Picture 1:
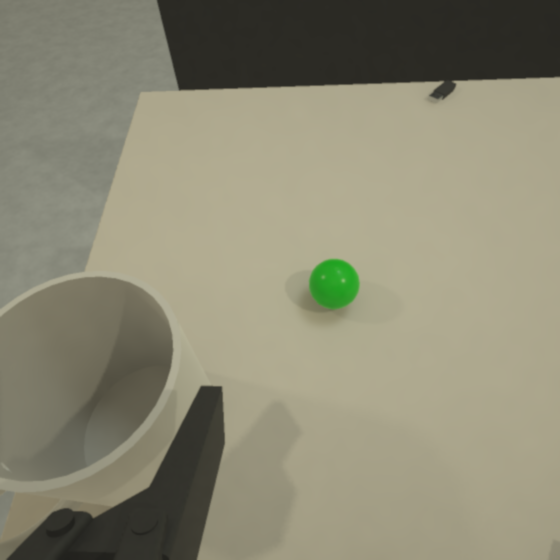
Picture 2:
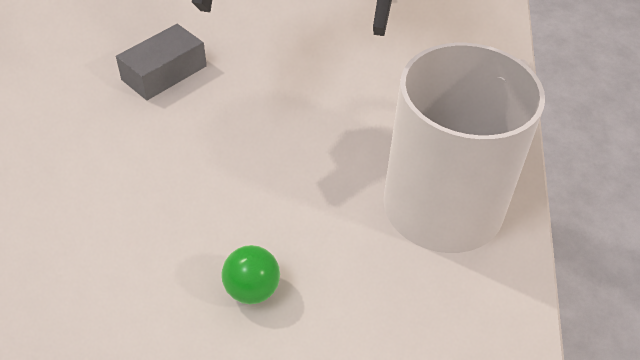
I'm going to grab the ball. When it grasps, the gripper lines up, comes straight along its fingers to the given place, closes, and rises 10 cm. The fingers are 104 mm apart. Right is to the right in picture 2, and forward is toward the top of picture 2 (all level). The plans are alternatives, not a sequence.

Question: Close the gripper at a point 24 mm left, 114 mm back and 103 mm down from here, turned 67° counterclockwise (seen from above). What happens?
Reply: It's held firmly, and lifts cleanly.

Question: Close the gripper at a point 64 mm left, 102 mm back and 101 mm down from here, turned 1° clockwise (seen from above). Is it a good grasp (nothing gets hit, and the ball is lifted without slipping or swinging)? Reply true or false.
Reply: false

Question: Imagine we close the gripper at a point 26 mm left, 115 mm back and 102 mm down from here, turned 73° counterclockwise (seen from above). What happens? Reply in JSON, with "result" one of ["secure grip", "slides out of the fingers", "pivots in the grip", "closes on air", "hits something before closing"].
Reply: {"result": "secure grip"}

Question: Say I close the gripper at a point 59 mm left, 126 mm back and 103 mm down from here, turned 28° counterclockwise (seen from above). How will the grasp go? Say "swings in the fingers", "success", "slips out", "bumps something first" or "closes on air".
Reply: bumps something first
